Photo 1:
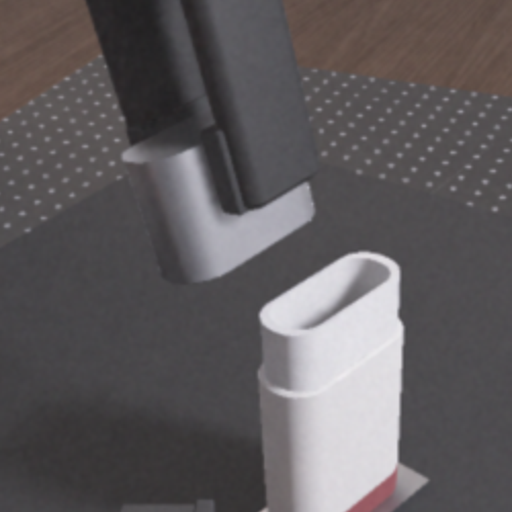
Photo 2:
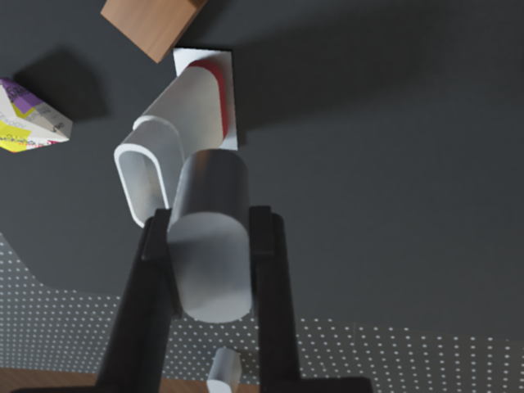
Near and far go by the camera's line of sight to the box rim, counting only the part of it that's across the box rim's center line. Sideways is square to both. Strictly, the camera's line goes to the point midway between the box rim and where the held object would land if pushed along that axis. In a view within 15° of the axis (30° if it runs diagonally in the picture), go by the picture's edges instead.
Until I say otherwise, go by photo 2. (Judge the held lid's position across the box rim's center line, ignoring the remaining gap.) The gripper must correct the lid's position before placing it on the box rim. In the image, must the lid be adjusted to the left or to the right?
To the left

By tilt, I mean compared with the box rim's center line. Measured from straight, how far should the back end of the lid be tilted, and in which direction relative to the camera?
9°, away from the camera

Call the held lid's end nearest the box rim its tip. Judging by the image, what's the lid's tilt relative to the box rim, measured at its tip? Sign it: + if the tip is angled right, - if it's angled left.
-11°

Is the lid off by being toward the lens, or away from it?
Toward the lens, 14.7 mm.

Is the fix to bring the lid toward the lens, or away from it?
Away from the lens, 14.7 mm.

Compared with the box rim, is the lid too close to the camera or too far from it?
Too close
